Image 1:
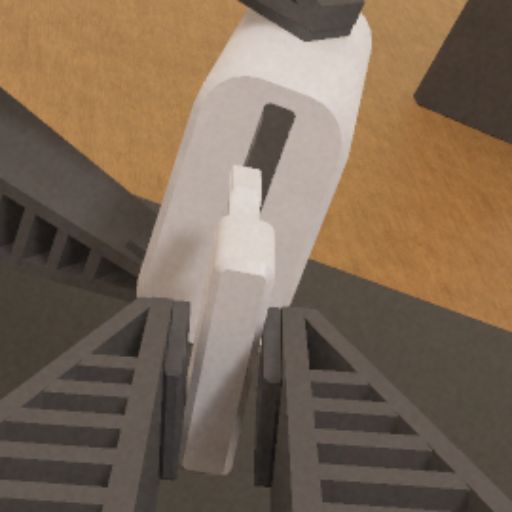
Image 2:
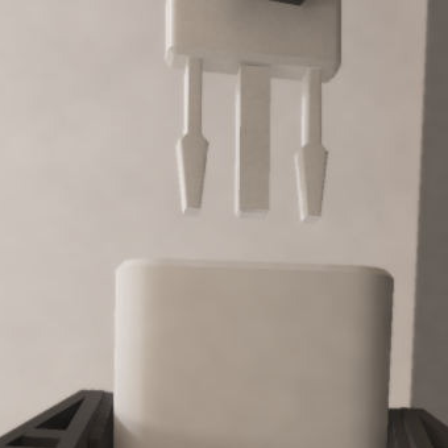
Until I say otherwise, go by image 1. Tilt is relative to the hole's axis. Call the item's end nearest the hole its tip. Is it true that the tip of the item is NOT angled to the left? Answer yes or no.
no
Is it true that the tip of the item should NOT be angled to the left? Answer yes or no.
yes
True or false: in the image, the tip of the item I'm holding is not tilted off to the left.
False
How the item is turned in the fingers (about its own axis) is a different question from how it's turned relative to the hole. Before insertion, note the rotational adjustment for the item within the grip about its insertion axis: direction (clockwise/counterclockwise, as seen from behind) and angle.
Counterclockwise, 7°
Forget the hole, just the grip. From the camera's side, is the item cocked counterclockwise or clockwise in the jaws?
clockwise
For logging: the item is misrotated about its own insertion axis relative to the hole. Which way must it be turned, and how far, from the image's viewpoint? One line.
clockwise 8 degrees
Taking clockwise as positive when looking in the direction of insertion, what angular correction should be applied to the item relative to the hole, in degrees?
8°
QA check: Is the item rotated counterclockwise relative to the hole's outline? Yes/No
Yes
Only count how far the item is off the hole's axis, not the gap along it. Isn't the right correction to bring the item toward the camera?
Yes
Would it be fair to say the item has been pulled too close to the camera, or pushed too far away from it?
pushed
